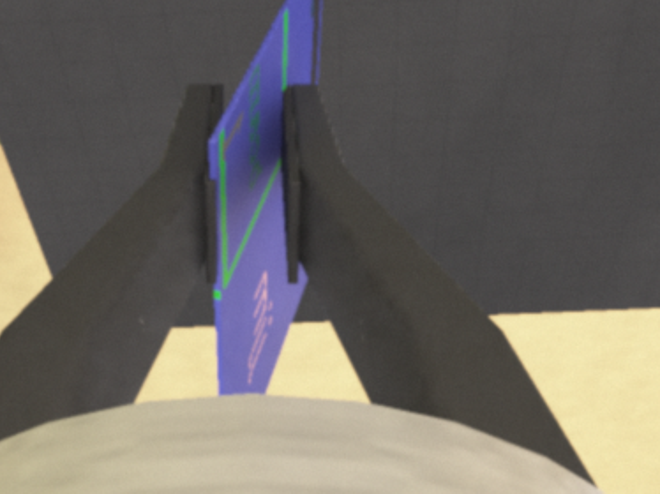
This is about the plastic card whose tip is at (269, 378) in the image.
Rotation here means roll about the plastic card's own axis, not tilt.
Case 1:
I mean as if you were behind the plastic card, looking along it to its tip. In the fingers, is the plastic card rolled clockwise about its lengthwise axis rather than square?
yes
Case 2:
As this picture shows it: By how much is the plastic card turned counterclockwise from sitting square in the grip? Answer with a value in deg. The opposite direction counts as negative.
-18
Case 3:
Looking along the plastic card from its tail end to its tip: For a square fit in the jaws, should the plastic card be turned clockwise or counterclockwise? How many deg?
counterclockwise, 18°
